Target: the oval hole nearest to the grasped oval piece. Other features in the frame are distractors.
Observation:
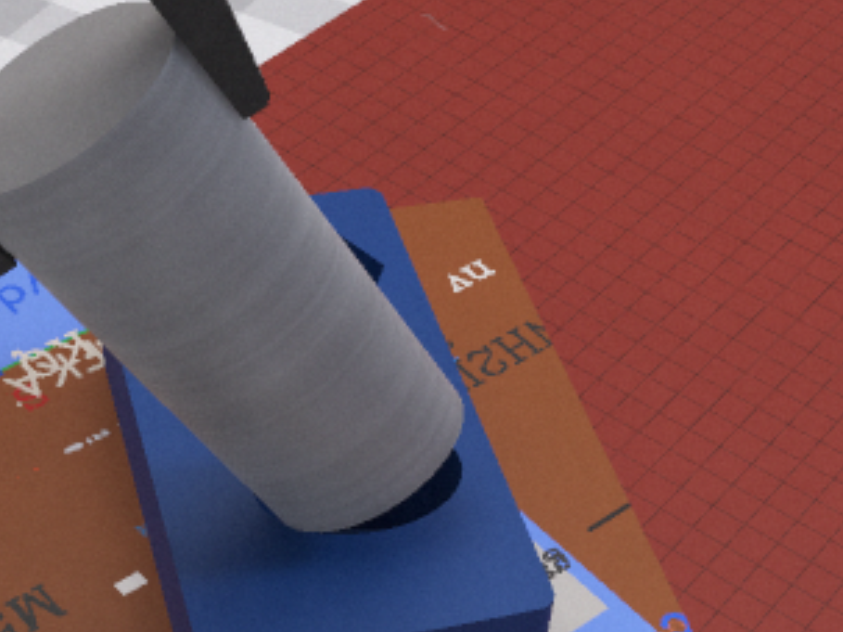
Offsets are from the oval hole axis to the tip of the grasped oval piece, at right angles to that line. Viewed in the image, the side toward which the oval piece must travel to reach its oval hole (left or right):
Left
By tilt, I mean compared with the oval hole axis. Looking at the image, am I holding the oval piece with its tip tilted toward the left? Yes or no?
No
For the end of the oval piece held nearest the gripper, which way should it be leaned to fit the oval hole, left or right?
right
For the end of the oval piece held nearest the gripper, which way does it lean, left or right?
left
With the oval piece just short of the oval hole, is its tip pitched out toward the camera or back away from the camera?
Back away from the camera
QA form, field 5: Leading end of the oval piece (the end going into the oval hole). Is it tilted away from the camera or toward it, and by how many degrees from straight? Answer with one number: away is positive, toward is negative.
8.9°
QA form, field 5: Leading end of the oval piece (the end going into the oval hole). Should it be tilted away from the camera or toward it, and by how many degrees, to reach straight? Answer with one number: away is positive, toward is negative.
-8.9°
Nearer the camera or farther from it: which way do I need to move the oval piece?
Farther from it.
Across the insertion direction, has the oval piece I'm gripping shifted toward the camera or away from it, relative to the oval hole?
It has shifted toward the camera.
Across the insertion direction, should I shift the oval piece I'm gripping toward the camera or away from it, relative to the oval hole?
I should shift it away from the camera.
